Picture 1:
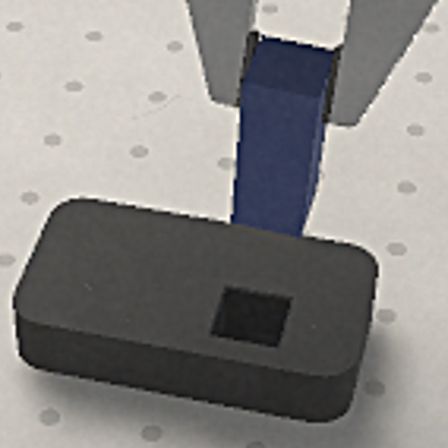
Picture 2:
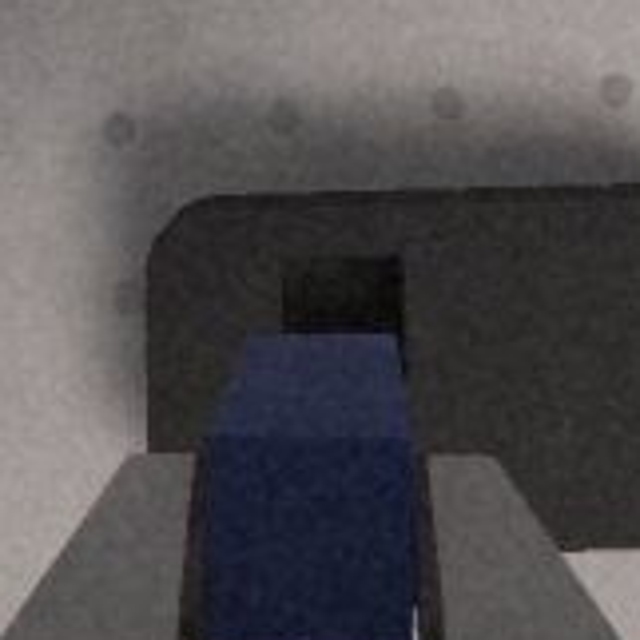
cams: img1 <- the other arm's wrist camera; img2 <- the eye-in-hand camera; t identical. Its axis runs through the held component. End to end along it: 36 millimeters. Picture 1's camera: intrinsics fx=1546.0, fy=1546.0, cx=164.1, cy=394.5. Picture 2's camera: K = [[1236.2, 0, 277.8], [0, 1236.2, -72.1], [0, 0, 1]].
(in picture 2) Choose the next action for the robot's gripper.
Swing the held component's rear end 2.3° right, pivoting on its leading end. Shift the held component 2.8 mm right and 2.3 mm up in the image. Then slide it straight in.
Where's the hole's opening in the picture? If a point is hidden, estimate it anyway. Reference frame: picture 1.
(252, 316)
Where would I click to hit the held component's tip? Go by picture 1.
(274, 206)
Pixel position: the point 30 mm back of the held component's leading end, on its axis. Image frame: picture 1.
(287, 92)
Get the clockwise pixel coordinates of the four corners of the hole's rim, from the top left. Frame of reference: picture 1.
(226, 286), (292, 298), (278, 346), (210, 333)
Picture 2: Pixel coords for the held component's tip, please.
(322, 410)
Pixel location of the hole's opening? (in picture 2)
(342, 318)
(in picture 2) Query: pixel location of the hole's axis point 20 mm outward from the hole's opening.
(347, 358)
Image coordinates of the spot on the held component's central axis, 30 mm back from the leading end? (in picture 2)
(311, 513)
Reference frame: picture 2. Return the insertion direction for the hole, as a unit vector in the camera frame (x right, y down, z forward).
[0.02, 0.09, 1.00]
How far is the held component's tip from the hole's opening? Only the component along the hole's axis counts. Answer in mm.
31.2 mm
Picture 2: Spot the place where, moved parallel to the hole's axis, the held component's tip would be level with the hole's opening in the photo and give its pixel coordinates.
(319, 336)
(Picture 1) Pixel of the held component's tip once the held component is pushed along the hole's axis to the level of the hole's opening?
(266, 311)
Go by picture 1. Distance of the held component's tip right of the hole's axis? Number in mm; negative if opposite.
3.2
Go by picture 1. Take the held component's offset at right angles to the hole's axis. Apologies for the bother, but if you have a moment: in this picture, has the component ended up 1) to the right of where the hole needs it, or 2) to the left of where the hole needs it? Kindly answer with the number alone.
1
